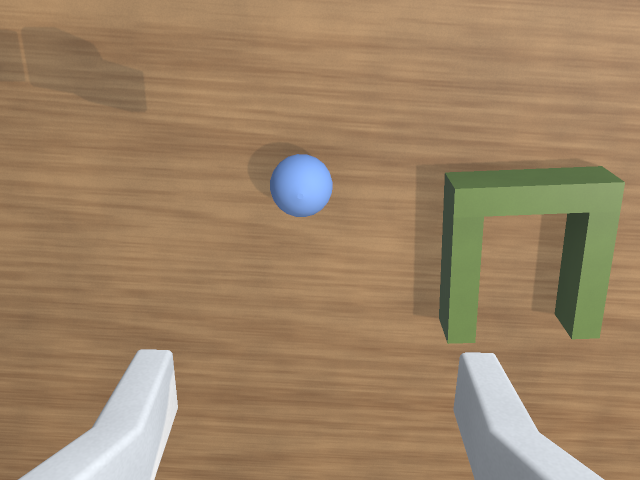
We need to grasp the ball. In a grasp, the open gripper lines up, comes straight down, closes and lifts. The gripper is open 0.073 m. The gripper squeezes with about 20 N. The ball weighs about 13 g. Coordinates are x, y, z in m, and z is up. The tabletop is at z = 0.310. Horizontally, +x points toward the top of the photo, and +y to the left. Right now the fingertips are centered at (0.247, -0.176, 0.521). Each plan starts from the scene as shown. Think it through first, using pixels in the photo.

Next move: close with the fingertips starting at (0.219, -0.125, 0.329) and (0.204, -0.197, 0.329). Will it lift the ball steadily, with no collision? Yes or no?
Open fingertips: (228, 214) and (354, 238)
Their height above the table: 0.019 m
Way in: clear.
The fingers overlap it by 0.007 m from their tips.
They only catch its edge, so the first finger pushes it aside.
Answer: No

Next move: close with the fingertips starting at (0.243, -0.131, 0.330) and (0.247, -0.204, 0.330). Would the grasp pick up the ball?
Open fingertips: (235, 174) and (369, 166)
Their height above the table: 0.020 m
Way in: clear.
The fingers overlap it by 0.014 m from their tips.
Width at the pads: 0.033 m
Once gripped, the pads press on it about 15° from head-on.
Weight: about 13 g
Center of mass: (301, 185), 0.008 m horizontally from the middle of where it's gripped
The pads can hold that.
Answer: Yes.

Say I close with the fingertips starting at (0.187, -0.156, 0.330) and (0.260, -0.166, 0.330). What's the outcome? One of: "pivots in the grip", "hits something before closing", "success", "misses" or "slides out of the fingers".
Open fingertips: (285, 266) and (299, 144)
Their height above the table: 0.020 m
Way in: clear.
The fingers overlap it by 0.014 m from their tips.
Width at the pads: 0.033 m
Once gripped, the pads press on it about 10° from head-on.
Weight: about 13 g
Center of mass: (301, 185), 0.003 m horizontally from the middle of where it's gripped
The pads can hold that.
Answer: success

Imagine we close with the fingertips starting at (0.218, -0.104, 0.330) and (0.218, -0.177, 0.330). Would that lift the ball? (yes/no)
Open fingertips: (191, 215) and (321, 217)
Their height above the table: 0.020 m
Way in: a finger hits the ball at (322, 206).
Answer: no

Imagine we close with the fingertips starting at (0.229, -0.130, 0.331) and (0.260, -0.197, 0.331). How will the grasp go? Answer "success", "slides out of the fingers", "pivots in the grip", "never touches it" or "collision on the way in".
Open fingertips: (236, 198) and (357, 144)
Their height above the table: 0.021 m
Way in: clear.
The fingers overlap it by 0.014 m from their tips.
Width at the pads: 0.033 m
Once gripped, the pads press on it about 15° from head-on.
Weight: about 13 g
Center of mass: (301, 185), 0.008 m horizontally from the middle of where it's gripped
The pads can hold that.
Answer: success
